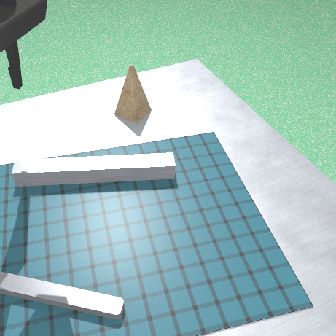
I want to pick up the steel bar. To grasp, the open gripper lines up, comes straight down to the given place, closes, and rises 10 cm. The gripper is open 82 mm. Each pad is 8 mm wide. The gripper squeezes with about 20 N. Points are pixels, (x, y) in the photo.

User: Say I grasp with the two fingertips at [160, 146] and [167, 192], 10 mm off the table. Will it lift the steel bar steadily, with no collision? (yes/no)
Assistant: no
